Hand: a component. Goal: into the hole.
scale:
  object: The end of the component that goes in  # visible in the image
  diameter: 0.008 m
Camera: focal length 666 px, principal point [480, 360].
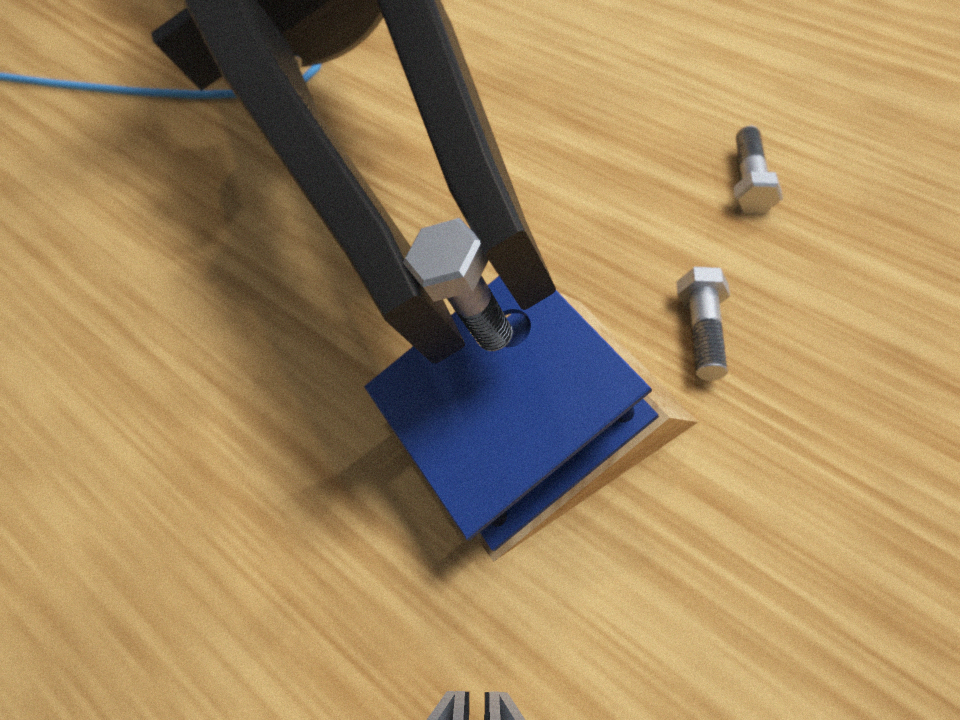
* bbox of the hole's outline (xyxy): [490, 309, 530, 347]
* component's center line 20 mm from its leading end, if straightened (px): [463, 291]
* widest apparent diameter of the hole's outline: 42 px
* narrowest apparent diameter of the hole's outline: 36 px
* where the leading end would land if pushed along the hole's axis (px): [510, 356]
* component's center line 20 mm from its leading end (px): [462, 284]
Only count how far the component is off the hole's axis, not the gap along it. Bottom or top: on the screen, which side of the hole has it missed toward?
bottom
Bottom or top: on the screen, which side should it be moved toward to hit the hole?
top
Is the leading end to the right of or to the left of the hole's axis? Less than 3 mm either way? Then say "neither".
neither
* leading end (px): [495, 335]
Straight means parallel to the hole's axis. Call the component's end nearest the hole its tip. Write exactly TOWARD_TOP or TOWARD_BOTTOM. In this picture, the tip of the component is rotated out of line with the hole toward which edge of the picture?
TOWARD_BOTTOM
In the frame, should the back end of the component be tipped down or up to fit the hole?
down
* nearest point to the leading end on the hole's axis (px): [495, 305]
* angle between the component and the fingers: 88°
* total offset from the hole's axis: 7.0 mm
